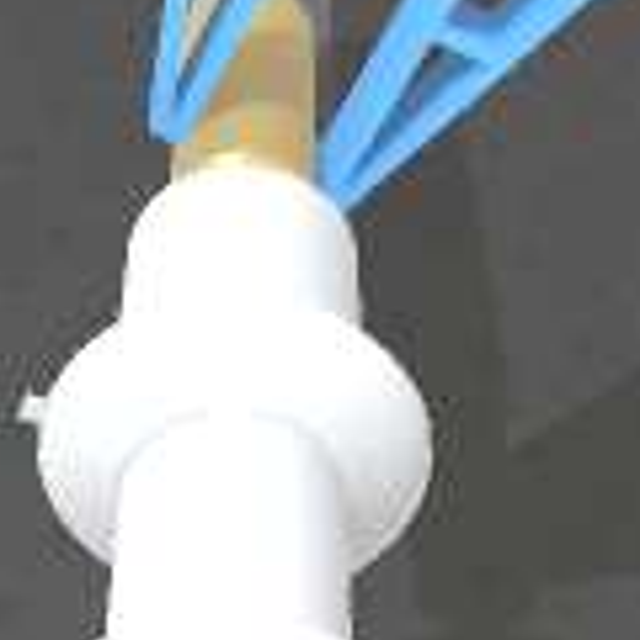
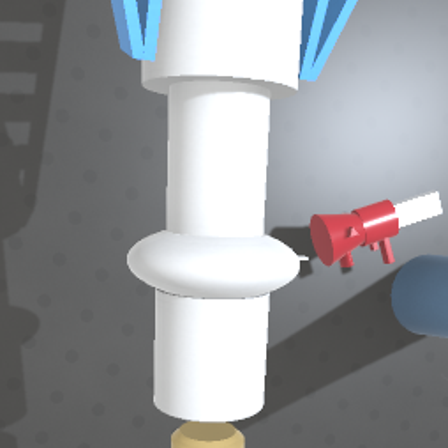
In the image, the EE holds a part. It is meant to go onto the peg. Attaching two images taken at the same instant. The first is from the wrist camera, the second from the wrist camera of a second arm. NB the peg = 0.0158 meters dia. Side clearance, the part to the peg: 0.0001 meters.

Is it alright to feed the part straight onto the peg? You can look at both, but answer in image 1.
Yes. It's lined up and straight, so slide it straight on.
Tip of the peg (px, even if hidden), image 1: [243, 224]
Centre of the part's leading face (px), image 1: [242, 259]
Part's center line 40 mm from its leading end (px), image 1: [232, 537]
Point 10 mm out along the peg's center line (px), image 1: [242, 281]
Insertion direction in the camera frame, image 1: [-0.02, -0.59, 0.81]
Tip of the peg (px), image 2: [207, 429]
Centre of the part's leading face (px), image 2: [208, 402]
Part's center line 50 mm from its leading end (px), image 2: [217, 157]
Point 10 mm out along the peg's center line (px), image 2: [209, 384]
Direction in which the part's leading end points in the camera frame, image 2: [-0.04, 0.98, 0.21]
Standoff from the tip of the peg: 6.2 mm
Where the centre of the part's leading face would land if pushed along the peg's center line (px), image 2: [207, 429]
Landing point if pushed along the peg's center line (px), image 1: [243, 224]
